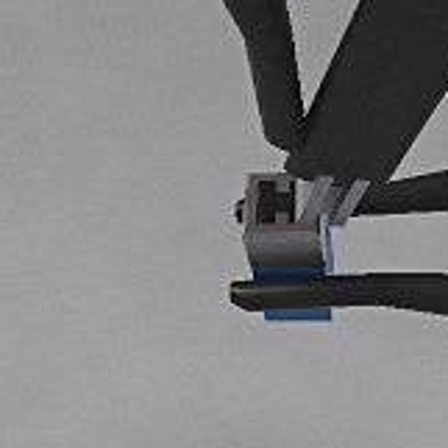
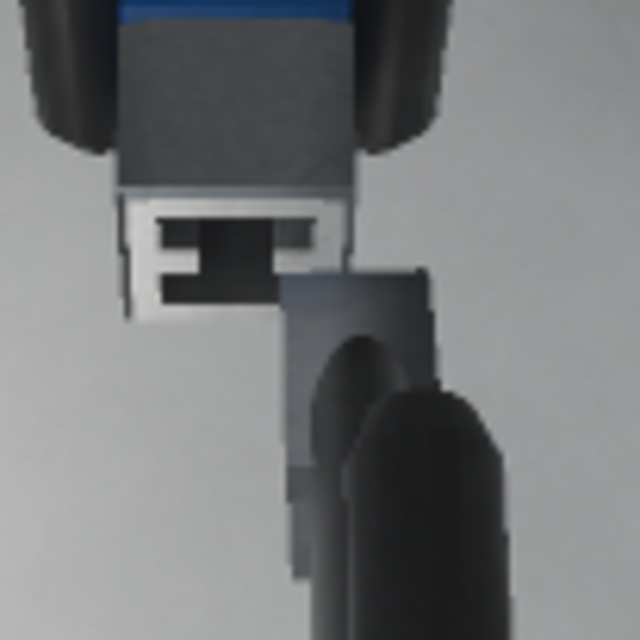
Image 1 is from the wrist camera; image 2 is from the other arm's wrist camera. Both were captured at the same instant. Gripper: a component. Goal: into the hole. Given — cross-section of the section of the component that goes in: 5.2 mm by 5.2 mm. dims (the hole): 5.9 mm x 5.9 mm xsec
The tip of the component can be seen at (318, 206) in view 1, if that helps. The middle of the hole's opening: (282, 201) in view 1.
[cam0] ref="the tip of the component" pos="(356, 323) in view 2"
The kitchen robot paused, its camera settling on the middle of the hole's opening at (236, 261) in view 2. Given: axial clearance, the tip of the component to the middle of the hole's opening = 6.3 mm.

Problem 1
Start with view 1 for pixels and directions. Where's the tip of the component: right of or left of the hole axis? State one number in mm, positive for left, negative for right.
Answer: -3.9
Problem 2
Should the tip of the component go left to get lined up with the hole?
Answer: Yes
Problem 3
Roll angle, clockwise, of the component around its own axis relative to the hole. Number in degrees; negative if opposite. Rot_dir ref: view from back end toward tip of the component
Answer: -3
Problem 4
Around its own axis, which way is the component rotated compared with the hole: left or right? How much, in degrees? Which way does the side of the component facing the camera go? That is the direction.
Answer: Right, 3°
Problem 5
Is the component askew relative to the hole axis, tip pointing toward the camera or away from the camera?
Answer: Away
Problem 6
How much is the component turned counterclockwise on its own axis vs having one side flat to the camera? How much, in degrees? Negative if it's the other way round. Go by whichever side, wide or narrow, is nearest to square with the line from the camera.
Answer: 24
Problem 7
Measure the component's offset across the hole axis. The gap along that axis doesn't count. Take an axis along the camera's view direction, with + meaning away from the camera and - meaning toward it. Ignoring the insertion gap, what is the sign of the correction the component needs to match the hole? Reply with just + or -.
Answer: +
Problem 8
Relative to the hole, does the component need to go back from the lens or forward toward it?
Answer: Back from the lens, 5.1 mm.
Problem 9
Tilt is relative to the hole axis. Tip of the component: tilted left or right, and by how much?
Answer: Left by 17°
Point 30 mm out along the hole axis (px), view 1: (251, 49)
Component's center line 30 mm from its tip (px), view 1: (403, 52)
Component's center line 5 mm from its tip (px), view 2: (361, 410)
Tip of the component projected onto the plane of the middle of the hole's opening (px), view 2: (352, 188)
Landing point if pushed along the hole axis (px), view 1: (322, 232)
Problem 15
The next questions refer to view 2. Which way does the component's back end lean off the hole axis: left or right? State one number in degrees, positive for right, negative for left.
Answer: 1
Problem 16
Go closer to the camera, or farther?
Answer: Farther.
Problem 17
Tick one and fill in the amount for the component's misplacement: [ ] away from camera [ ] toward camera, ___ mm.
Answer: Toward camera, 4.7 mm
